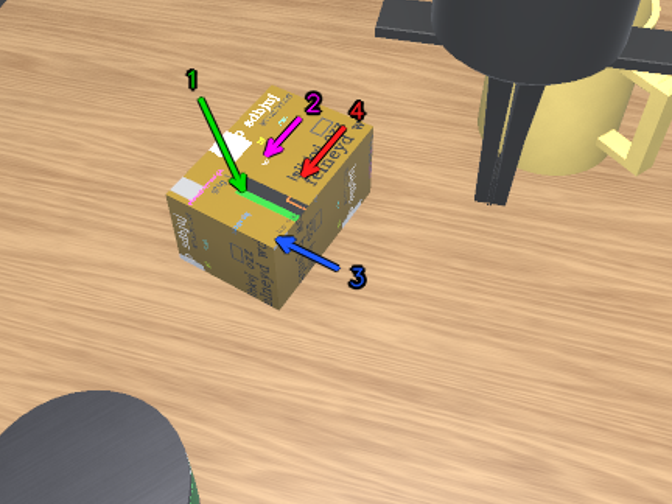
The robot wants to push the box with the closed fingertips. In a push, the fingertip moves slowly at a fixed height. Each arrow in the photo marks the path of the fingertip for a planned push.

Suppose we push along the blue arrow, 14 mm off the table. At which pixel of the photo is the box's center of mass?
(275, 193)

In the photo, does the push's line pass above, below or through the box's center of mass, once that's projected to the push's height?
Below it

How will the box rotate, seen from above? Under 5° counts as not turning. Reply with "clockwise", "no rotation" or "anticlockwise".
clockwise
